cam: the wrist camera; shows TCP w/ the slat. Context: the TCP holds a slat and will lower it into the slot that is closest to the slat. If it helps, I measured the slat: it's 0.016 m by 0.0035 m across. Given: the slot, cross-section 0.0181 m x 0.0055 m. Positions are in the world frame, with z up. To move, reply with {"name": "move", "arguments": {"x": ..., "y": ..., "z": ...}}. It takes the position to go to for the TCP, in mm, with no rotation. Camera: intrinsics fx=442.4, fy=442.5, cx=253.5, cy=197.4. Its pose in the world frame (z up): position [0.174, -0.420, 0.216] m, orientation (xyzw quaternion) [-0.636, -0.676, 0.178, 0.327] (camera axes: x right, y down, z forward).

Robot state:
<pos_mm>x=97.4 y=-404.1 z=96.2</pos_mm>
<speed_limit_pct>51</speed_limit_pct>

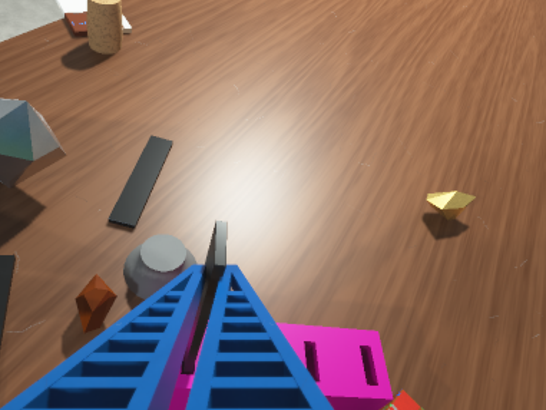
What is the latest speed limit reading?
51%
